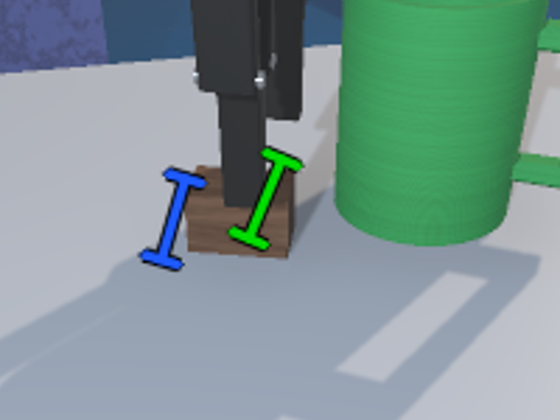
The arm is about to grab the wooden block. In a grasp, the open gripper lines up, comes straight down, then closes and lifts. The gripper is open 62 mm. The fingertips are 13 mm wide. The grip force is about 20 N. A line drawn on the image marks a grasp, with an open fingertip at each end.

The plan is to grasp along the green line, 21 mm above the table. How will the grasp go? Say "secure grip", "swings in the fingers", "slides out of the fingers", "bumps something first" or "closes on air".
secure grip
